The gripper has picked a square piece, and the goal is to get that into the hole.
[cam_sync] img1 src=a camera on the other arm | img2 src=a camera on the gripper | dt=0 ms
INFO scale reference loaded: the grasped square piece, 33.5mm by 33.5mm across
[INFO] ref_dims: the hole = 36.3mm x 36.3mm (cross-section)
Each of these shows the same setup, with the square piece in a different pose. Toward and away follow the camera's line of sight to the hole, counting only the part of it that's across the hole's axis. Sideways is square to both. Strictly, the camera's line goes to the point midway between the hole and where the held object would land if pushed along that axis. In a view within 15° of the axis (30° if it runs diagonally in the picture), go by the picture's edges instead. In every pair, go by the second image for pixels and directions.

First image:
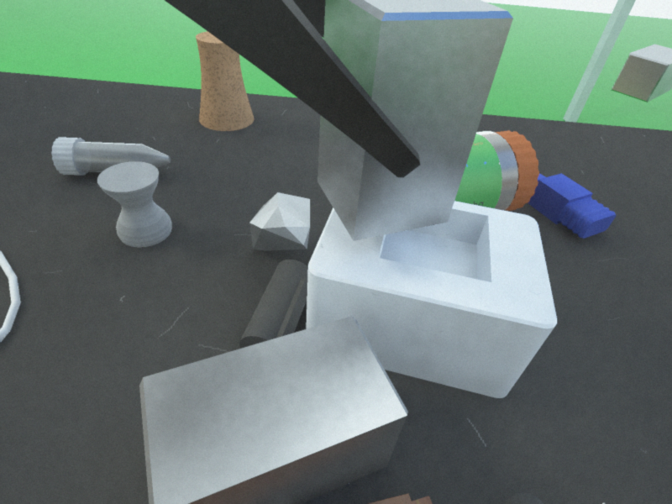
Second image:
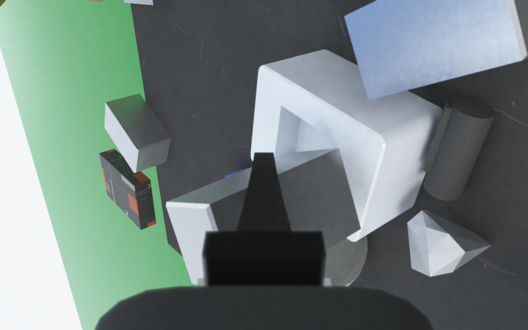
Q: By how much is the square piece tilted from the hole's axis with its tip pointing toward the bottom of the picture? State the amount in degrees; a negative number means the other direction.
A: 0
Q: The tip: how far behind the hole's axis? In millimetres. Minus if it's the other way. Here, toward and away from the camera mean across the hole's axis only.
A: -15
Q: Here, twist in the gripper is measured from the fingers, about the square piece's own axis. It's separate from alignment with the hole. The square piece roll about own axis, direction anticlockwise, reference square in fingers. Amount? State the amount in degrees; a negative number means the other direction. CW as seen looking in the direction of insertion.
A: 26
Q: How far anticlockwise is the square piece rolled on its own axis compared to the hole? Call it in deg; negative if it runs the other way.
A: 35
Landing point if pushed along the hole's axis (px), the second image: [337, 180]
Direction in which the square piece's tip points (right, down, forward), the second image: [0.77, -0.32, 0.55]

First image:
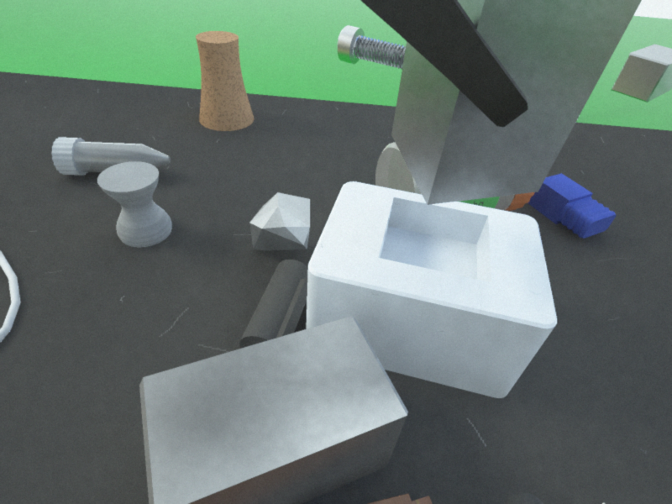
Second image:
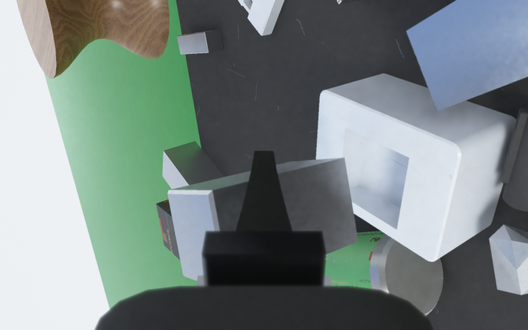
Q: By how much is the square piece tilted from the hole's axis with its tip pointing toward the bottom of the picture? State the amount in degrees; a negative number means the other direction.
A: 5
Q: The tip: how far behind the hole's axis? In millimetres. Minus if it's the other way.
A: 0
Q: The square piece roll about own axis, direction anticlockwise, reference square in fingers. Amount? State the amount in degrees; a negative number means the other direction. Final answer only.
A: 26
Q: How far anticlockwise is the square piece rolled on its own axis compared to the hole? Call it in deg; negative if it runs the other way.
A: 26
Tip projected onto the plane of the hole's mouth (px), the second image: [370, 177]
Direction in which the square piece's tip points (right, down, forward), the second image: [0.80, -0.18, 0.57]

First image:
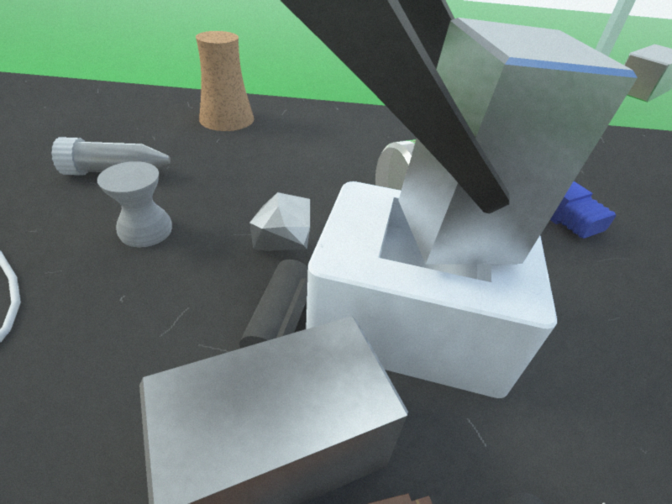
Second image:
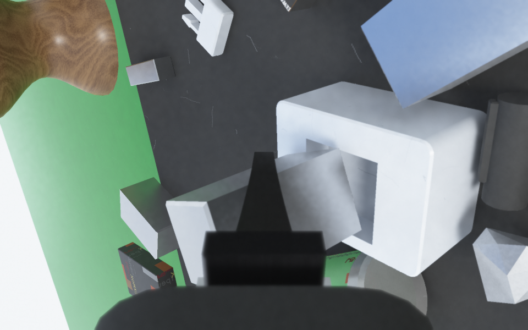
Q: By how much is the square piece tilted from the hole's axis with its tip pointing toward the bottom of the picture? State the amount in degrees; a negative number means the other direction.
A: 2
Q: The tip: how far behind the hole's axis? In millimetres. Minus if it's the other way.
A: 5
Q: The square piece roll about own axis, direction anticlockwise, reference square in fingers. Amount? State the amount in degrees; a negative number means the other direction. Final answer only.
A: 27
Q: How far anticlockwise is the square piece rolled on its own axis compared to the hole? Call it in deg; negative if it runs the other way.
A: 22
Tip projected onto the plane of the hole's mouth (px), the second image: [327, 187]
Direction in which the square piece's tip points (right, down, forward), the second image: [0.78, -0.30, 0.54]

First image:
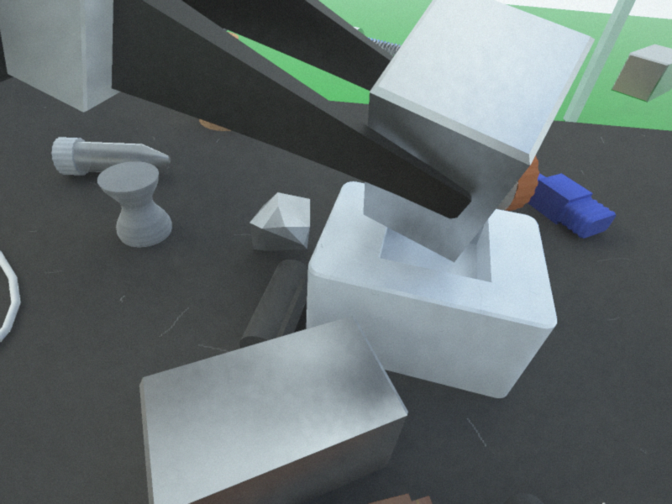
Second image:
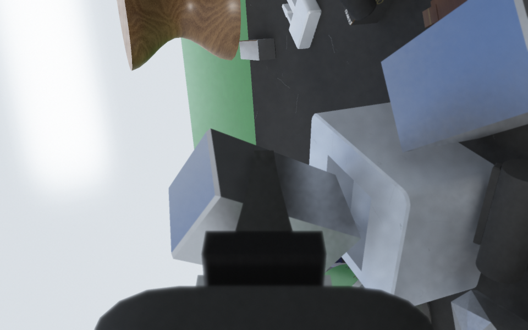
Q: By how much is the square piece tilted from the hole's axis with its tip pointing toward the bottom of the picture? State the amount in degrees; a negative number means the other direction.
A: 23
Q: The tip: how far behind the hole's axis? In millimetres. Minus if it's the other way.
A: -2
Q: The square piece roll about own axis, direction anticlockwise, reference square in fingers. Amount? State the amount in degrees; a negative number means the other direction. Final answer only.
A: -16
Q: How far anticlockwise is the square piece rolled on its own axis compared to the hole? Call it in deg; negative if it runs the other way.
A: -17
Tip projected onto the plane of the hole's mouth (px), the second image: [349, 224]
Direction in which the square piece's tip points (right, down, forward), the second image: [0.83, 0.29, 0.48]

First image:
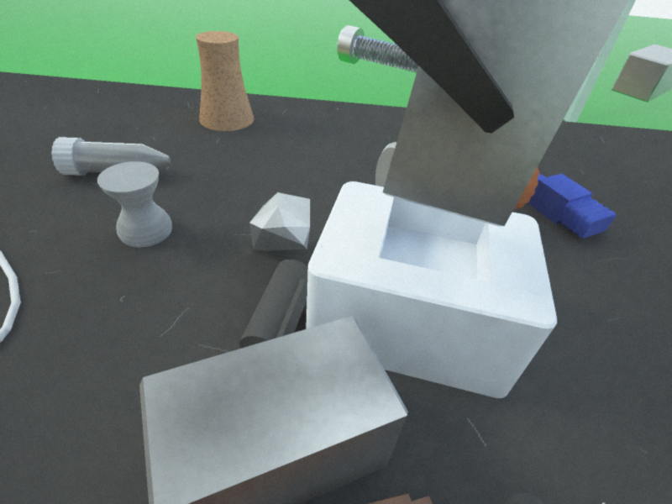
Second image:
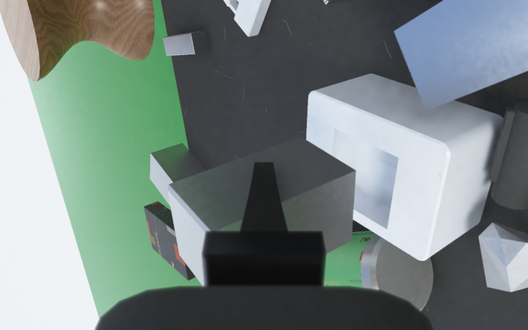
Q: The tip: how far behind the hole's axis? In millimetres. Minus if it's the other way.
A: -7
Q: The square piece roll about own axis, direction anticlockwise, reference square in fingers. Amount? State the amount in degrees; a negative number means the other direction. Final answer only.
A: 0
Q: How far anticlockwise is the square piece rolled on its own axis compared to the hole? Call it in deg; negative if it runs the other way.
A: 0
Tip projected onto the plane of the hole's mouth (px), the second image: [368, 168]
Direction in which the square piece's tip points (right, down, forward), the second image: [0.84, -0.32, 0.45]
